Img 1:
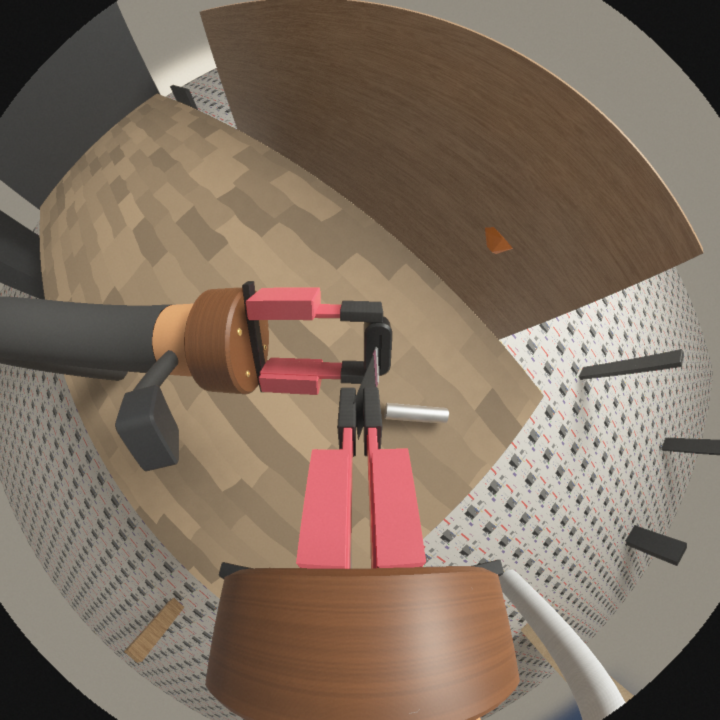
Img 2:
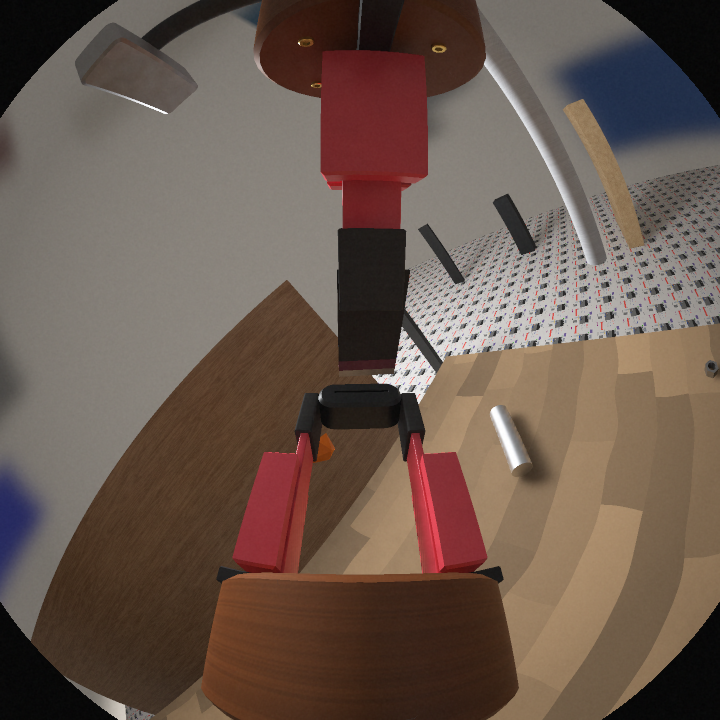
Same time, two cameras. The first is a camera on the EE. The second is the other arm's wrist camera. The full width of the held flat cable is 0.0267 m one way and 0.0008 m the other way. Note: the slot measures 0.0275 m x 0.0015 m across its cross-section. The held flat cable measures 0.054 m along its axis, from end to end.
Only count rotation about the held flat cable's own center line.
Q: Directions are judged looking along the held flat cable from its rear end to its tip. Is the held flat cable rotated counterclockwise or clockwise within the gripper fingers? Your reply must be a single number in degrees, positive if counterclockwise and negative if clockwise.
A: +4.5
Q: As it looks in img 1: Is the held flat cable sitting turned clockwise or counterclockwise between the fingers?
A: counterclockwise
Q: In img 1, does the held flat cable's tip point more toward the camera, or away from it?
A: away
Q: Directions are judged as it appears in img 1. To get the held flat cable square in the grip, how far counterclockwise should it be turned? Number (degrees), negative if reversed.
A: -4.5
